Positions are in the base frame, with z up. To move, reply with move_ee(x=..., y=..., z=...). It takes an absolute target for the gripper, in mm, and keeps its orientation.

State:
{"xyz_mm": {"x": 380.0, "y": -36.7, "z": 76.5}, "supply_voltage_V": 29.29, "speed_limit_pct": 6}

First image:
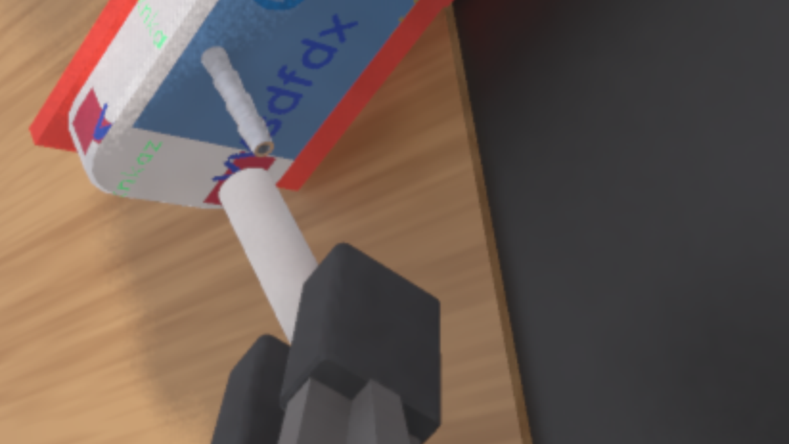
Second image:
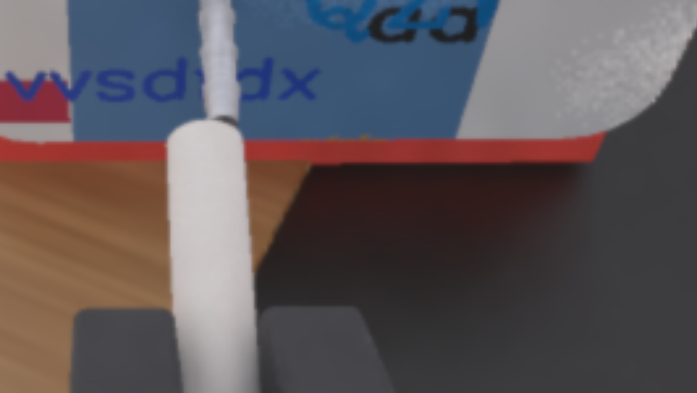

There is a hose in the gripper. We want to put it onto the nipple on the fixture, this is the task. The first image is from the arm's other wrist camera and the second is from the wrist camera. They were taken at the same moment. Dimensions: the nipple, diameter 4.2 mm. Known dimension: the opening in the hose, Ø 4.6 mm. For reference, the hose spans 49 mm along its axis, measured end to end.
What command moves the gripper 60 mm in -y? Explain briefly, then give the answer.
Now at {"x": 380.0, "y": -36.7, "z": 76.5}
Move by {"x": 0.0, "y": -60.0, "z": 0.0}
x: 380.0 + 0.0 = 380.0
y: -36.7 - 60.0 = -96.7
z: 76.5 + 0.0 = 76.5
=> move_ee(x=380.0, y=-96.7, z=76.5)

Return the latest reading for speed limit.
6%
